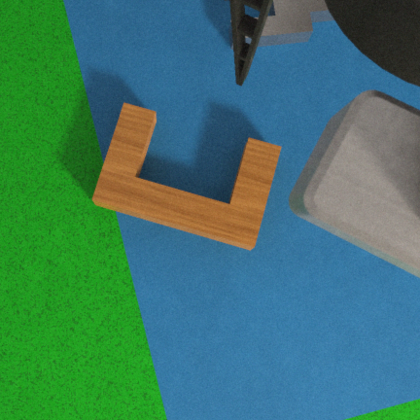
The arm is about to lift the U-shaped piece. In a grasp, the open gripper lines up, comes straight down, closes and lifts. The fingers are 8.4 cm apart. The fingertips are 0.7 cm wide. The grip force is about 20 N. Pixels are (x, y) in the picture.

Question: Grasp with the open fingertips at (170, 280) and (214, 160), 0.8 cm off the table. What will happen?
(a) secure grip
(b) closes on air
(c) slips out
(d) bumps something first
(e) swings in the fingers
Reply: a
